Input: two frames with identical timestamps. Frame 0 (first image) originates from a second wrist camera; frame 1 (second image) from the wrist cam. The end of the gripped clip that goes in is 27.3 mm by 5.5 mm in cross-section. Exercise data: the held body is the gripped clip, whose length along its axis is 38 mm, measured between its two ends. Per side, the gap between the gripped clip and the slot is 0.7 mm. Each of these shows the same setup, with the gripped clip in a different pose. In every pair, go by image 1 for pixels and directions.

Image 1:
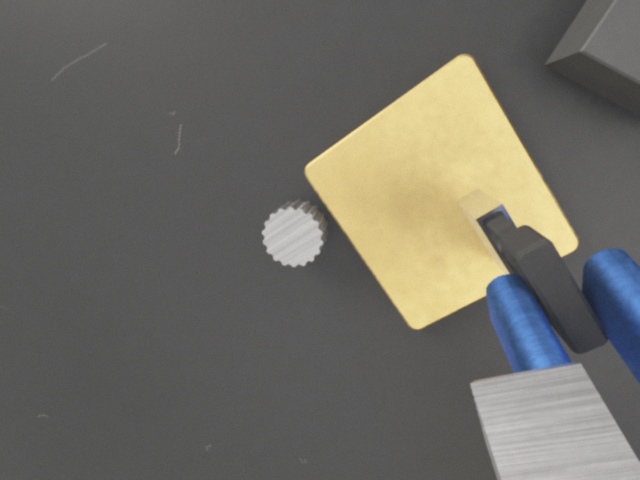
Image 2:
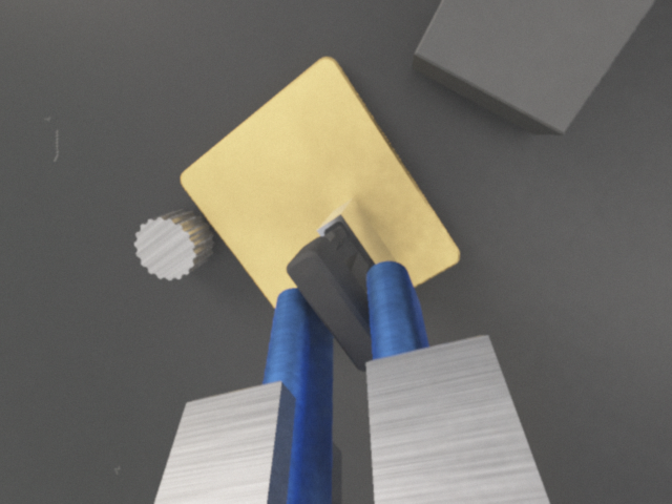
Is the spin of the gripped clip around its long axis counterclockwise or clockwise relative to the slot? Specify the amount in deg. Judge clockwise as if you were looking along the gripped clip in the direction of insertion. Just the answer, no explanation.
0.0°

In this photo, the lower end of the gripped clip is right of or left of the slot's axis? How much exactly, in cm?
0.02 cm left

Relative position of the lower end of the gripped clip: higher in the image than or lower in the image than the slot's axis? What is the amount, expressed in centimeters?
0.03 cm higher

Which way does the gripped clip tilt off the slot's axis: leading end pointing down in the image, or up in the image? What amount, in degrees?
0.2° up
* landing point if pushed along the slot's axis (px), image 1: [512, 249]

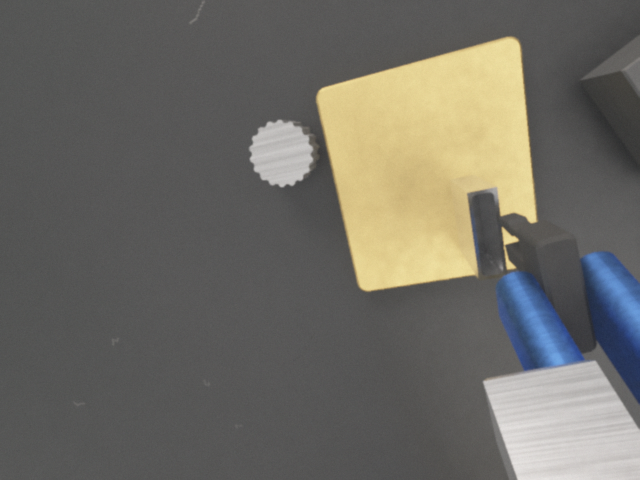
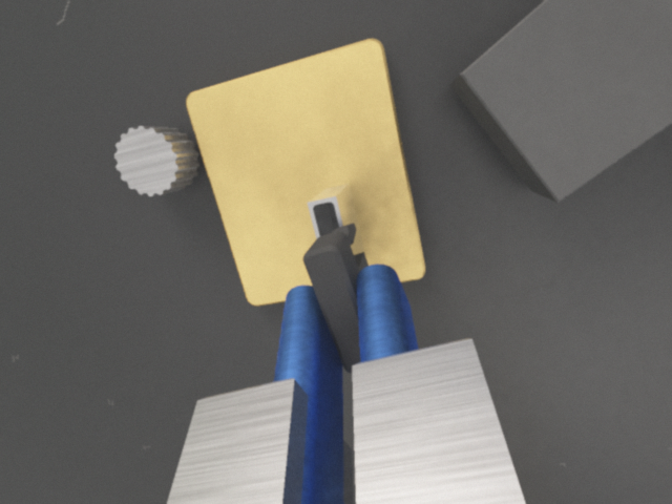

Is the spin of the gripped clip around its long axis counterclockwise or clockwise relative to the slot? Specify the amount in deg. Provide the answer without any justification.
6.1° counterclockwise

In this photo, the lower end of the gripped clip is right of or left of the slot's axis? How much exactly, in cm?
0.83 cm right

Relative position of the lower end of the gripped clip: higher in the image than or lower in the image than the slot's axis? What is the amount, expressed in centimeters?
0.38 cm lower

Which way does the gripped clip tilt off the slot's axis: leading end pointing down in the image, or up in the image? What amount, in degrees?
0.0°
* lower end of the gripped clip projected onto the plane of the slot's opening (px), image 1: [512, 247]

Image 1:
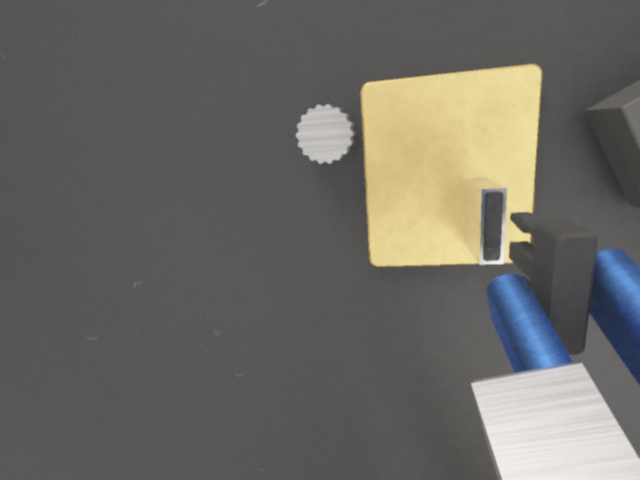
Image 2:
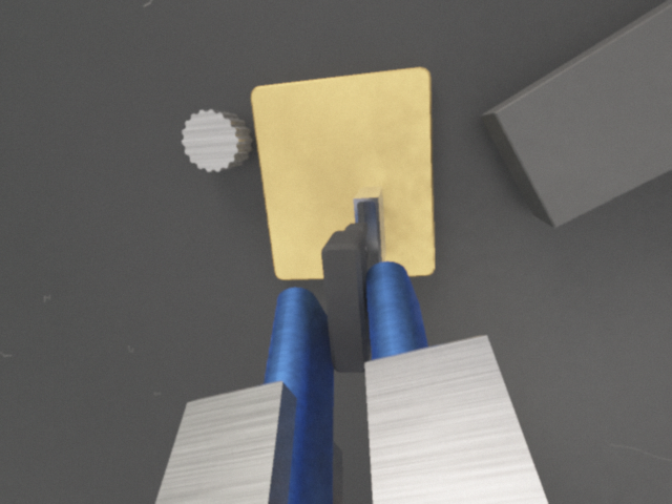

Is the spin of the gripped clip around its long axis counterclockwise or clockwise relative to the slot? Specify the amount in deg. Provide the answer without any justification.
0.0°

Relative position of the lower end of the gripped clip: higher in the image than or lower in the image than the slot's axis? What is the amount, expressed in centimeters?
0.02 cm higher

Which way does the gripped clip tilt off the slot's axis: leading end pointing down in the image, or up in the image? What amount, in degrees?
0.1° down
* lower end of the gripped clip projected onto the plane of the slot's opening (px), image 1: [492, 226]

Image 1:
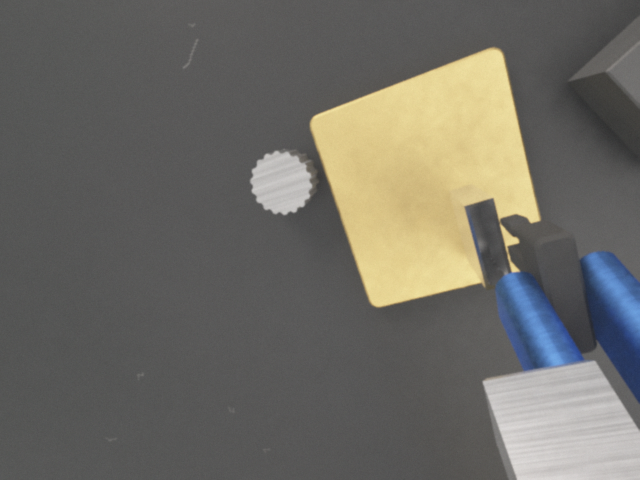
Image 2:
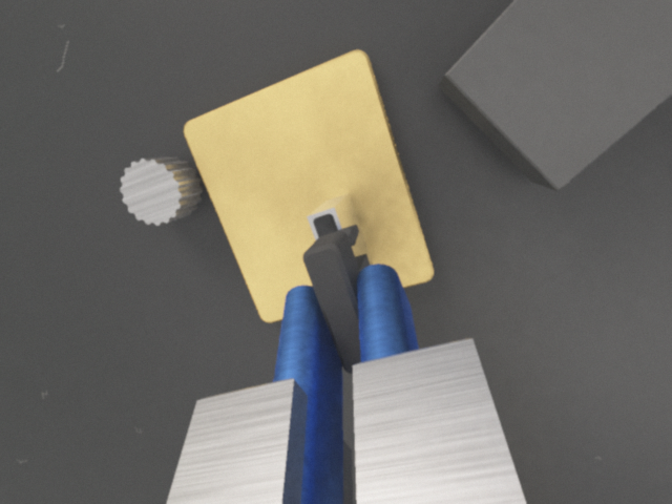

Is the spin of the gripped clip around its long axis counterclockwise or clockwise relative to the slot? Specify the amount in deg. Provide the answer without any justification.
0.0°

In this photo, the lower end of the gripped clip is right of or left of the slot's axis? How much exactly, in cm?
0.79 cm right

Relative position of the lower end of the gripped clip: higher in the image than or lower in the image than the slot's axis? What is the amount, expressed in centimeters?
0.08 cm lower

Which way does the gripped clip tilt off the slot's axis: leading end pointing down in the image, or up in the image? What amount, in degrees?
0.6° down
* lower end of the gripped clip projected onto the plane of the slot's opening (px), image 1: [514, 249]

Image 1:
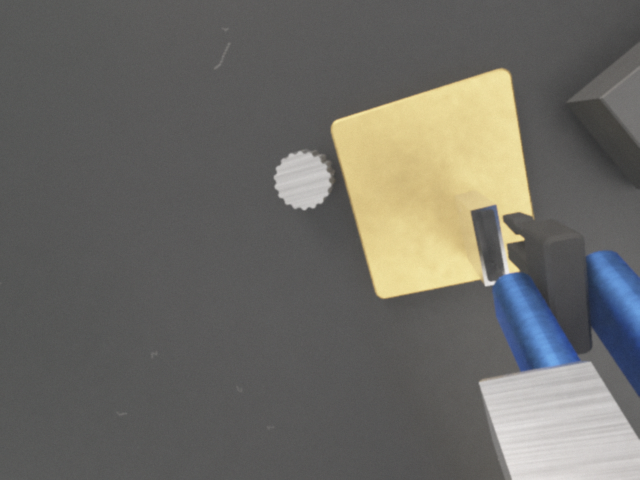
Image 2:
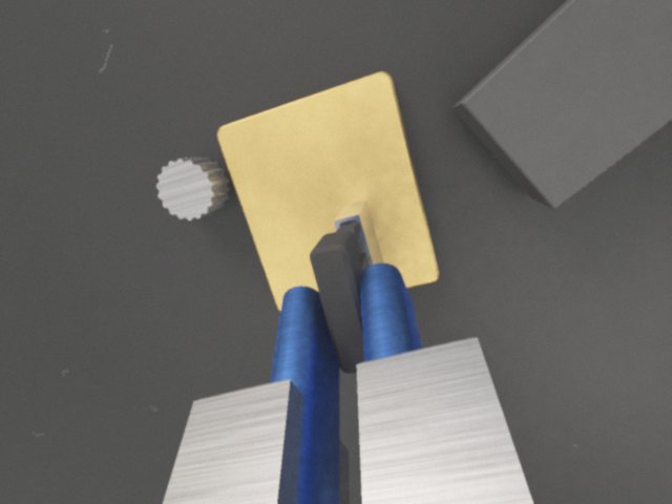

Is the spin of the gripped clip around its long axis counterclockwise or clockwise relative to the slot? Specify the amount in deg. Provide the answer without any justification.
2.4° clockwise

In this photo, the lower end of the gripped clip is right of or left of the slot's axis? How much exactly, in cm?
0.23 cm right

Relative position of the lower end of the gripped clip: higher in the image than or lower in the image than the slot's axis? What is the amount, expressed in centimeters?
0.51 cm higher

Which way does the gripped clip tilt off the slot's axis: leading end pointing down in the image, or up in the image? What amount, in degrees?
0.0°
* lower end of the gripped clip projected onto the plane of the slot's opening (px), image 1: [499, 233]
